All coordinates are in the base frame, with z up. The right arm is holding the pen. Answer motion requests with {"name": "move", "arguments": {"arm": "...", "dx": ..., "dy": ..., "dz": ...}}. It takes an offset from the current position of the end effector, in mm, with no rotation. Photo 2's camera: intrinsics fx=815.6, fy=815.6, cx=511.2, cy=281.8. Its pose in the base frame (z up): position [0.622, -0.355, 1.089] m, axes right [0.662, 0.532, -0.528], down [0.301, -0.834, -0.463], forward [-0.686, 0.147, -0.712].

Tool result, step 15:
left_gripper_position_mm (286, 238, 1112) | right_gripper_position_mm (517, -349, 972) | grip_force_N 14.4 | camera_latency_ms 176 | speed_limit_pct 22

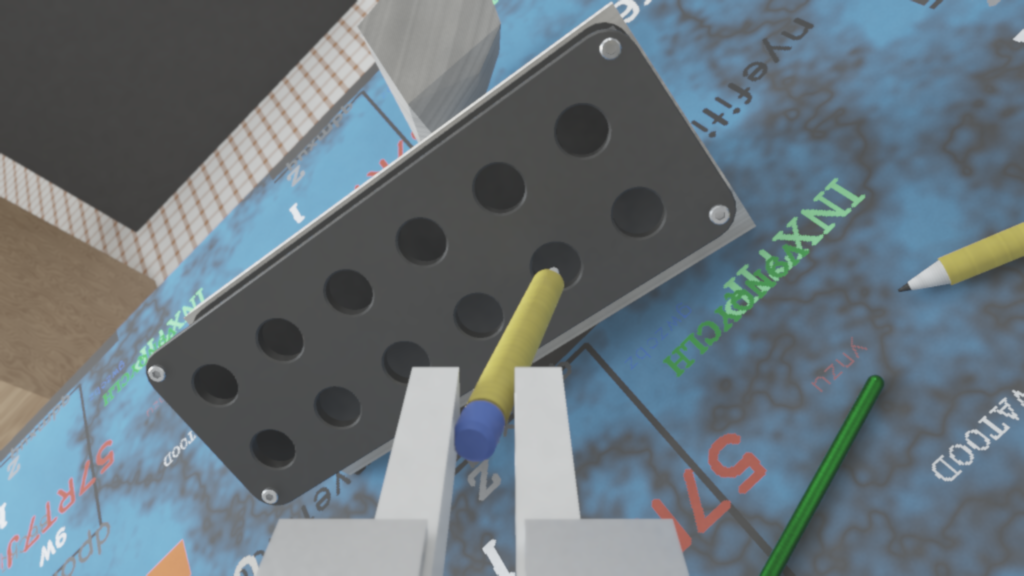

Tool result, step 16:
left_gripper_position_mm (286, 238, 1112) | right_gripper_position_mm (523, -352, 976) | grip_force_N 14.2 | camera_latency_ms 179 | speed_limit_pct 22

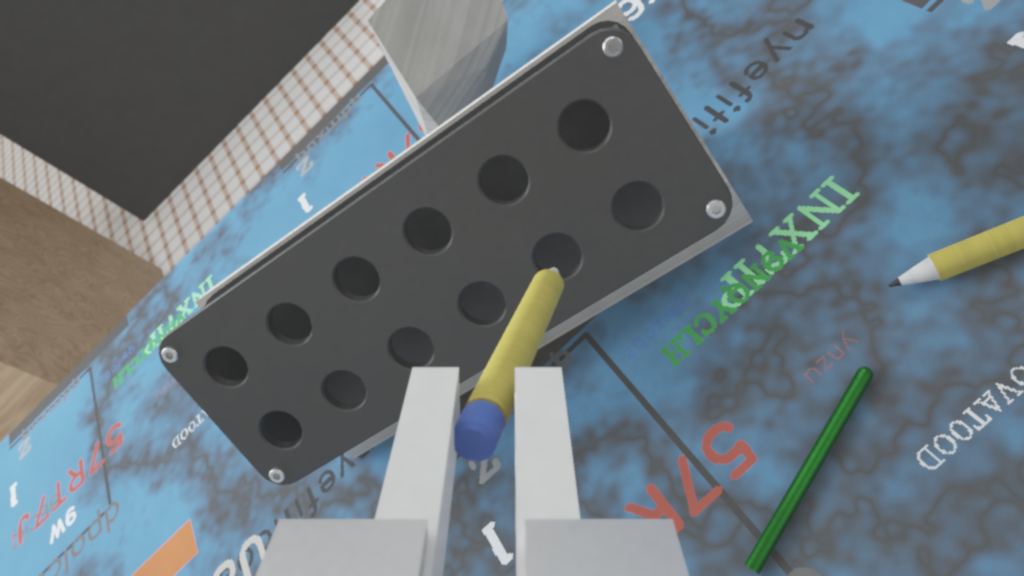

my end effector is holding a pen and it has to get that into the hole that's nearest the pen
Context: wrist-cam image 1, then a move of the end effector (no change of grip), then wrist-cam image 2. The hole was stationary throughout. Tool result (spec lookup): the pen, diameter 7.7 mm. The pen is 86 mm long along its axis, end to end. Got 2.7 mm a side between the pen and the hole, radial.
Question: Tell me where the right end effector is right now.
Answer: (523, -352, 976)
